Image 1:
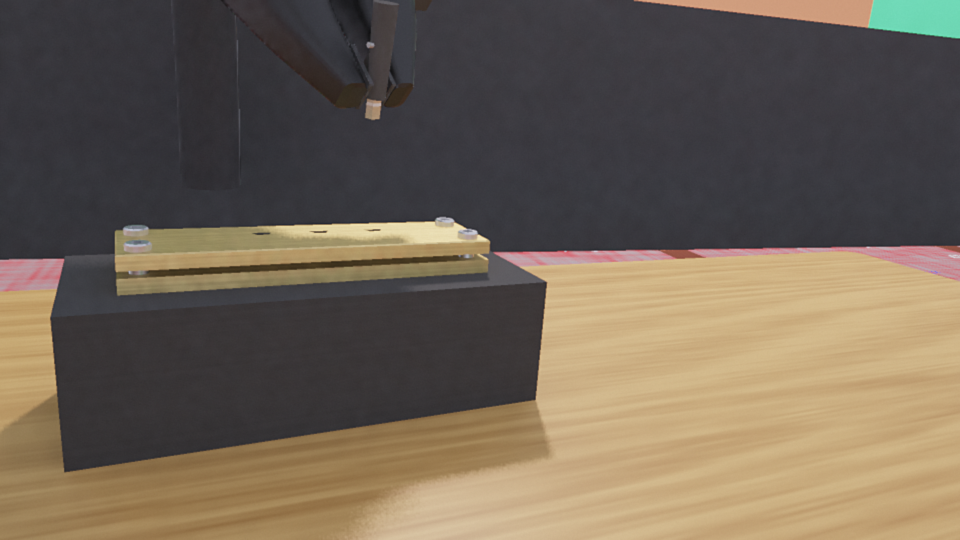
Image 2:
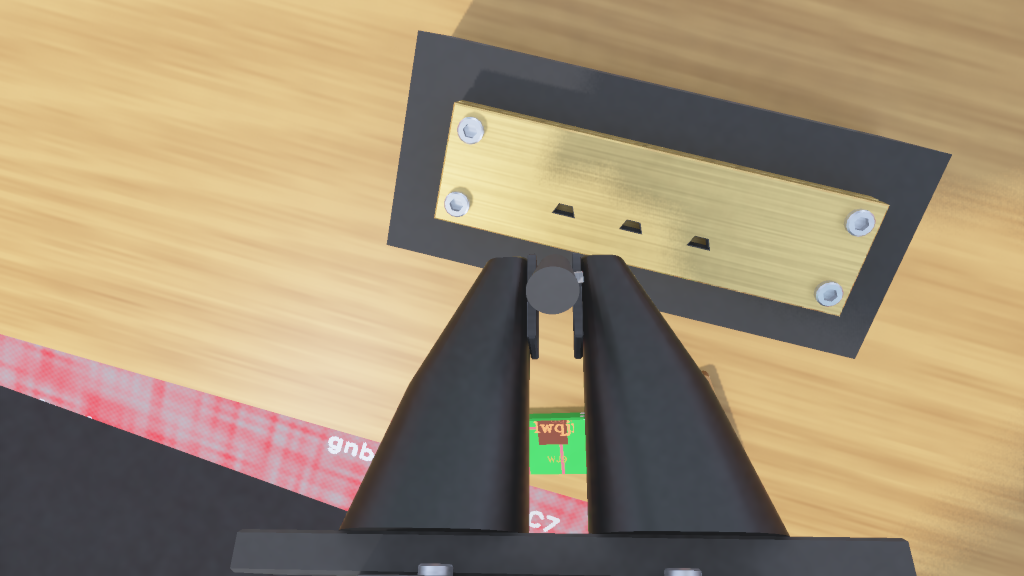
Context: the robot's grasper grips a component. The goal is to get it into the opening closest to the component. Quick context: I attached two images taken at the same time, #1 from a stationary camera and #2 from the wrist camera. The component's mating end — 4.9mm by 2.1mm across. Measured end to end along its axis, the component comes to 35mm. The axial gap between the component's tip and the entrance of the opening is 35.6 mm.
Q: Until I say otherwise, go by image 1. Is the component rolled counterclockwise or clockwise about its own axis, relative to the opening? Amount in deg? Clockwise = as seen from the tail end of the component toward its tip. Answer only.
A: Counterclockwise, 20°
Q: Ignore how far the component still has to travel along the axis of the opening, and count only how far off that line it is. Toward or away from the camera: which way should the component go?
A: Toward the camera
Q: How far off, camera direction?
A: 3 mm too far from the camera.
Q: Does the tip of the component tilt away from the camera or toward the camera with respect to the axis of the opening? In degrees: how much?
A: Away, 11°
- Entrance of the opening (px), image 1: [373, 230]
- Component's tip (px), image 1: [373, 118]
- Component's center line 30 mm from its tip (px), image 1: [384, 20]
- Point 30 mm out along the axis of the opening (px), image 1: [376, 137]
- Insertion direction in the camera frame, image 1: [-0.07, 0.96, 0.26]
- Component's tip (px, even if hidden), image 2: [555, 265]
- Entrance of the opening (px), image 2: [564, 210]
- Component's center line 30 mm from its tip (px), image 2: [553, 285]
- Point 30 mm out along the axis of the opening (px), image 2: [559, 242]
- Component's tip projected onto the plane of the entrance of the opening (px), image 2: [561, 222]
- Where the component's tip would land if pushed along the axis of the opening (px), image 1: [370, 228]
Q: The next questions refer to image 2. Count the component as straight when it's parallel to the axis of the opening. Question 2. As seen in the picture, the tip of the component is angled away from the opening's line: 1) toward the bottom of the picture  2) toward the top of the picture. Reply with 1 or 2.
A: 1
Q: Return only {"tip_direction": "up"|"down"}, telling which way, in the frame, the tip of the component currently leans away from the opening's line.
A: {"tip_direction": "down"}
